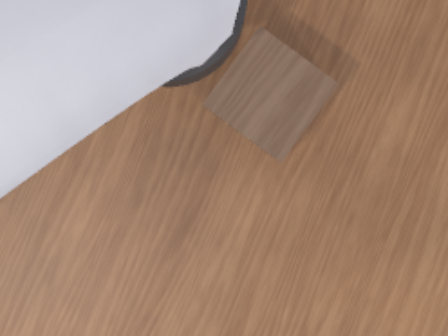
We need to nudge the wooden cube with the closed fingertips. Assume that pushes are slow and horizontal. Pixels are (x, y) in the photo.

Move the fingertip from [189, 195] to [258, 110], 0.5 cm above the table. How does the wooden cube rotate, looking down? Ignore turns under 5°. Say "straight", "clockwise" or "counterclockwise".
straight
